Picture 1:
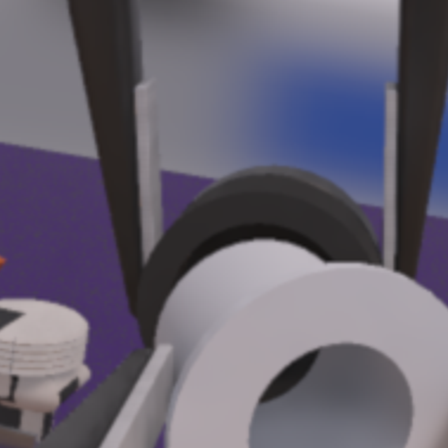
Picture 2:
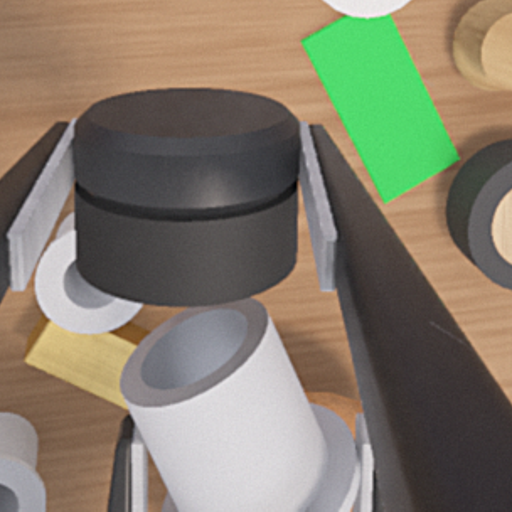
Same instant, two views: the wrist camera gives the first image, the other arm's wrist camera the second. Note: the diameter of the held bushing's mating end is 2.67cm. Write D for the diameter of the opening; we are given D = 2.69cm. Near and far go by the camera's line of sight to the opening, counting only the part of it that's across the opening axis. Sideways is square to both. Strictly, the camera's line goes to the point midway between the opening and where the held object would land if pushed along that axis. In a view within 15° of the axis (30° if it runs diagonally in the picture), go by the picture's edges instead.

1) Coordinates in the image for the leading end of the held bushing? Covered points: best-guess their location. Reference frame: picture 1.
(255, 337)
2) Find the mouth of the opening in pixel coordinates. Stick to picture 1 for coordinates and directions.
(260, 311)
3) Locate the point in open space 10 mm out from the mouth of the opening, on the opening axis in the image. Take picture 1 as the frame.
(251, 334)
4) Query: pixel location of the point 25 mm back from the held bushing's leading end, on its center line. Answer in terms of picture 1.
(320, 412)
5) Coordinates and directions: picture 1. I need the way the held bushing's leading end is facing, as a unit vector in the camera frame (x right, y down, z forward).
[-0.42, -0.20, 0.88]
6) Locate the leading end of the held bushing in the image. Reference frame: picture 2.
(194, 346)
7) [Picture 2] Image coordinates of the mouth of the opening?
(187, 251)
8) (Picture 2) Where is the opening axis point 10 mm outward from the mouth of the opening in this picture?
(187, 309)
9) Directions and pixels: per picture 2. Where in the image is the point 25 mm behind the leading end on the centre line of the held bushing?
(252, 471)
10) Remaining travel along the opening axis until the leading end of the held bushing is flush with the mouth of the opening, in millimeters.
15.7 mm
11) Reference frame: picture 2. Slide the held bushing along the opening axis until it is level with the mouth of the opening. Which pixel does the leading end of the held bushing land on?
(194, 255)
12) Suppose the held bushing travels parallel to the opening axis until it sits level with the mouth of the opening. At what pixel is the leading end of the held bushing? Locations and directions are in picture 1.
(268, 302)
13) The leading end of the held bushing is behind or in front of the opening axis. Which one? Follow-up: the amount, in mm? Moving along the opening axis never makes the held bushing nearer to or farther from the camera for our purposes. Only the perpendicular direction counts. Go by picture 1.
in front, 1.8 mm
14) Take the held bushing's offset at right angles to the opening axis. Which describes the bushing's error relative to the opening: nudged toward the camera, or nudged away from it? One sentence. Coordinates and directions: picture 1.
It's nudged toward the camera.
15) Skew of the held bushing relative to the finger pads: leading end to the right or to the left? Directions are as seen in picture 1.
left
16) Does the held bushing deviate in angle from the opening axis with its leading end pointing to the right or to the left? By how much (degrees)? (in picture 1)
left, 23°
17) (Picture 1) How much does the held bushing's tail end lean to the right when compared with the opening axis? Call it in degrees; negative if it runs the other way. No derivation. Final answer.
23
